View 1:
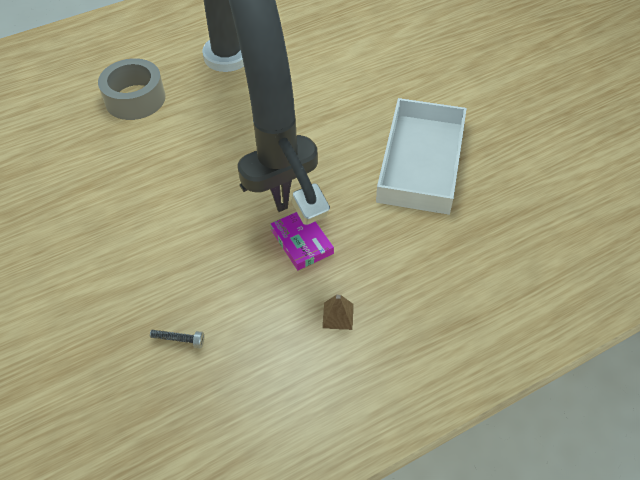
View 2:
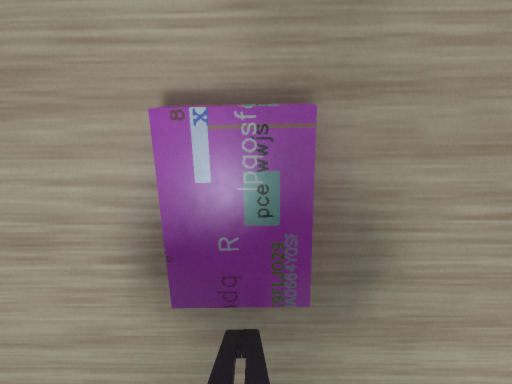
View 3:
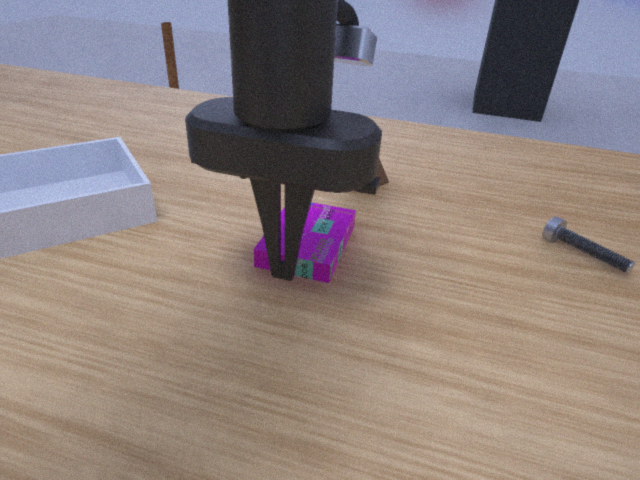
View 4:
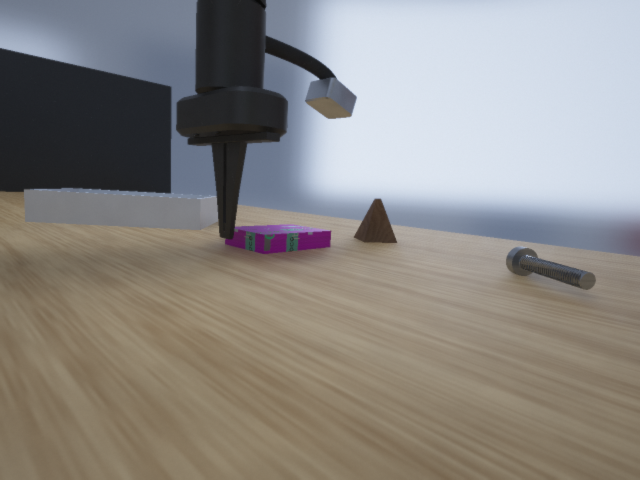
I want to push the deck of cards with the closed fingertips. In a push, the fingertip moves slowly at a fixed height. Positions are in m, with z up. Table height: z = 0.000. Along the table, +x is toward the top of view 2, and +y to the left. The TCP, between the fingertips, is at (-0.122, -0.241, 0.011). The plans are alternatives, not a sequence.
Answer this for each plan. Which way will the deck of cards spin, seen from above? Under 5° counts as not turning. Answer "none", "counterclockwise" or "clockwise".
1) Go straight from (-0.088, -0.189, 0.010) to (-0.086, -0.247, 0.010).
counterclockwise
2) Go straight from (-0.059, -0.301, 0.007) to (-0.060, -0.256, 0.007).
none
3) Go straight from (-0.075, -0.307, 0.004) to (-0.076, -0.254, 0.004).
clockwise
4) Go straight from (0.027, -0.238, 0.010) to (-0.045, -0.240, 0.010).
none
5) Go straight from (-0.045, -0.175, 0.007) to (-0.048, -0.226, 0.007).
clockwise
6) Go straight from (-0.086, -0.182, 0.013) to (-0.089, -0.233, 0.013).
counterclockwise
